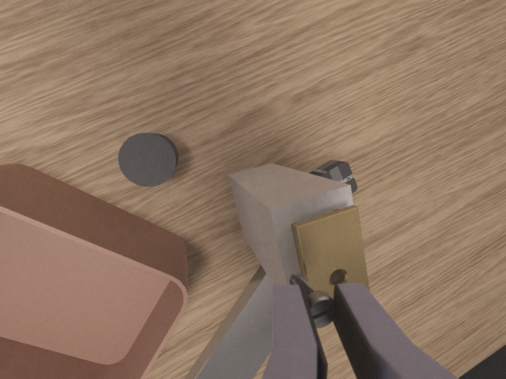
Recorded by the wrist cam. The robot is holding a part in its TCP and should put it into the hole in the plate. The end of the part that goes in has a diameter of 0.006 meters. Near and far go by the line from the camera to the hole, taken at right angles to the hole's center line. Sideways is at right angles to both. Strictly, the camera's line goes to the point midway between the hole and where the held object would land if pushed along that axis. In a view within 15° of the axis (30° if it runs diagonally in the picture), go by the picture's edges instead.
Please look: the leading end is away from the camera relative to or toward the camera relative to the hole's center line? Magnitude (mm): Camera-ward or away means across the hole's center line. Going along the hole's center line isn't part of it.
toward, 15.5 mm

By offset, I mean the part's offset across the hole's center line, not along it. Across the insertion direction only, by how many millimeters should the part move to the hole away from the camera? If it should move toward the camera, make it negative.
+15.5 mm

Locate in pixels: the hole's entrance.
[338, 278]

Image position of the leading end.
[295, 278]

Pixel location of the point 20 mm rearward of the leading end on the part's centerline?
[319, 309]

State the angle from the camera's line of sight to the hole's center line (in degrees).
43°

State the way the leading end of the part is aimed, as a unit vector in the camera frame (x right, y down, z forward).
[-0.25, -0.18, 0.95]

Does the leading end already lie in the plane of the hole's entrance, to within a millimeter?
yes

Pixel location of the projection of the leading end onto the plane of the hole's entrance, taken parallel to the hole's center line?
[295, 278]
